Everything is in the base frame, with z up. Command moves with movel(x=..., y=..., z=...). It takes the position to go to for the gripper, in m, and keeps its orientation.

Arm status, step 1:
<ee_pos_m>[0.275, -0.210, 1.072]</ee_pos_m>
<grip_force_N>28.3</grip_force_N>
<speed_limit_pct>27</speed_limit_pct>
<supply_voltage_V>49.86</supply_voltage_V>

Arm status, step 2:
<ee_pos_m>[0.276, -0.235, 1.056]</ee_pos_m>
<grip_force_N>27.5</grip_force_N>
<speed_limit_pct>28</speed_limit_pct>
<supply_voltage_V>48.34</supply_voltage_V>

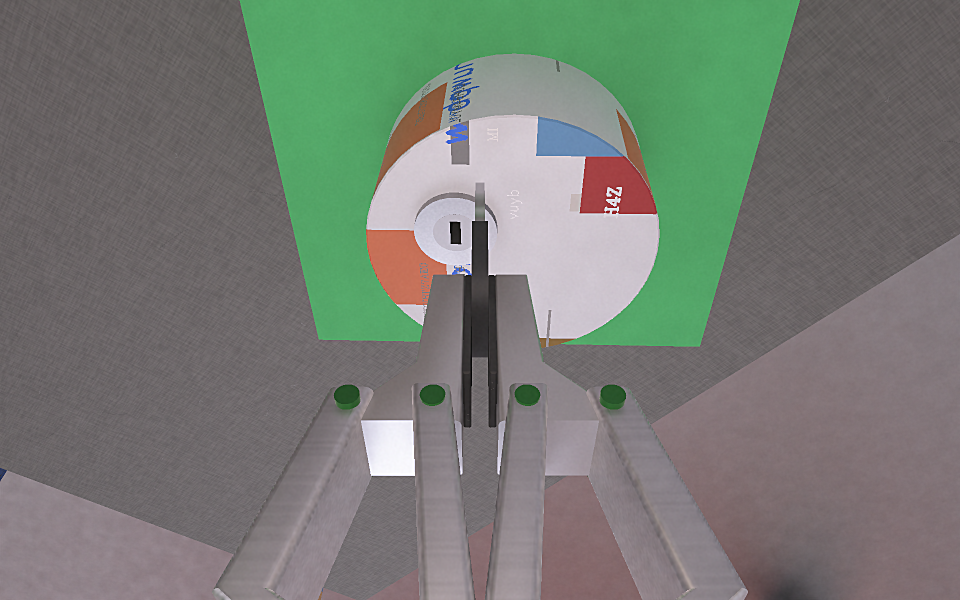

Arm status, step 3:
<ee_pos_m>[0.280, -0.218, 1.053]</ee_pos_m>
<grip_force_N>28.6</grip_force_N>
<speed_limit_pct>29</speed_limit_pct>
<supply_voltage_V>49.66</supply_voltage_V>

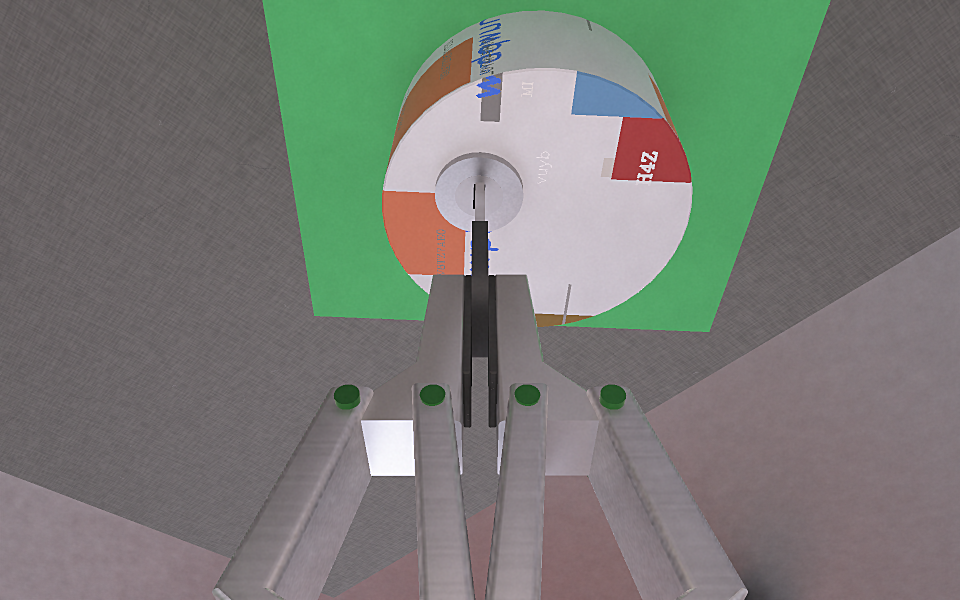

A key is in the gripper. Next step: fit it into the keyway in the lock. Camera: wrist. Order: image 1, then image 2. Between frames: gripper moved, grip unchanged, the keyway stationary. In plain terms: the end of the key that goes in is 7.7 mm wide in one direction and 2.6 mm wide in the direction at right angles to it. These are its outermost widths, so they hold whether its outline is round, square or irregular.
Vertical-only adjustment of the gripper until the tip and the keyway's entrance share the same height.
movel(x=0.280, y=-0.218, z=1.052)

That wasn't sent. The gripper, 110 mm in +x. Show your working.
Now at [0.280, -0.218, 1.053]
Move by [0.110, 0.000, 0.000]
x: 0.280 + 0.110 = 0.390
y: -0.218 + 0.000 = -0.218
z: 1.053 + 0.000 = 1.053
Final answer: movel(x=0.390, y=-0.218, z=1.053)

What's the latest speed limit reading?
29%
